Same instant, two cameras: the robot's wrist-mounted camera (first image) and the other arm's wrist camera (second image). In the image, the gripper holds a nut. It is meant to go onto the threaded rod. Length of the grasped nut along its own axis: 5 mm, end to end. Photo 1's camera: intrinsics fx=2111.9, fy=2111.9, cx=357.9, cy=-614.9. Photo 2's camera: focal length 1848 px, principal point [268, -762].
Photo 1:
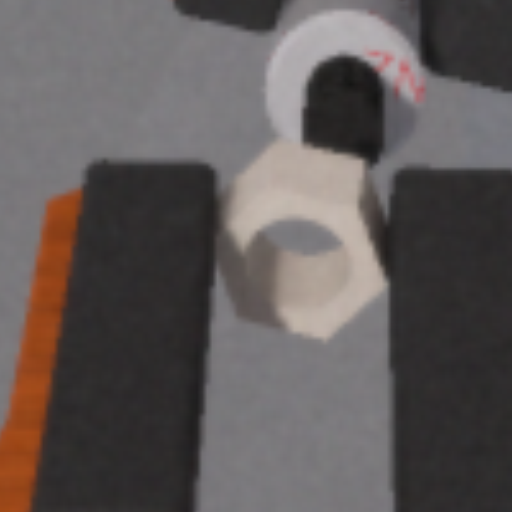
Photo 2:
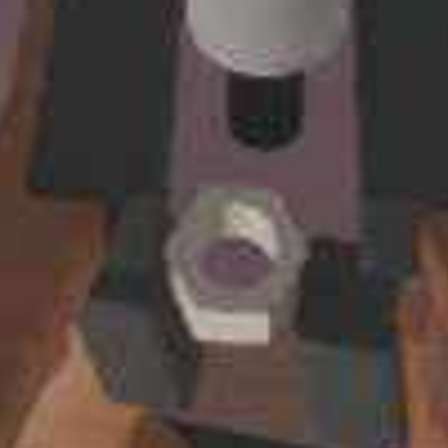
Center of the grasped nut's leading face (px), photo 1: [306, 210]
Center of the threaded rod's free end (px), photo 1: [342, 137]
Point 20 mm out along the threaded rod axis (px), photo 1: [338, 253]
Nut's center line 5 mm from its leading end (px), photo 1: [297, 263]
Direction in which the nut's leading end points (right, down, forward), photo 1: [0.08, -0.26, 0.96]
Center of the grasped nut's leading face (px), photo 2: [236, 246]
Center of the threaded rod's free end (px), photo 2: [265, 122]
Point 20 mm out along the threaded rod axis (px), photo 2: [260, 320]
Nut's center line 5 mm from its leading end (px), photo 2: [235, 277]
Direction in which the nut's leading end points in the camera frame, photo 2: [0.03, -0.81, -0.59]
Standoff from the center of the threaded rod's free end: 13 mm
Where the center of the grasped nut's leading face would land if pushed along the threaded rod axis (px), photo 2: [238, 115]
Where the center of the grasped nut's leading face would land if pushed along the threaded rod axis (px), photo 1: [312, 139]
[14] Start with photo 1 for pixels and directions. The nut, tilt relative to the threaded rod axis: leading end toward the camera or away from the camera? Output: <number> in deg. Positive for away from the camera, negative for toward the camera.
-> -16
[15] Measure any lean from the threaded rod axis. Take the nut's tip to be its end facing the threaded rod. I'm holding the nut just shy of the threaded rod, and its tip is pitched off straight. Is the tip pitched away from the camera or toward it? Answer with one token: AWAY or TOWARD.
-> TOWARD
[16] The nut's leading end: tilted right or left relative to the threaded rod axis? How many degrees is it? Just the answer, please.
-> 3° right
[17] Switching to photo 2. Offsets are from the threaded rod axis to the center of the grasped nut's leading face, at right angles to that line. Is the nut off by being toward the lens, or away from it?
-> Away from the lens, 1 mm.
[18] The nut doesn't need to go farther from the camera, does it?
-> No, it doesn't.
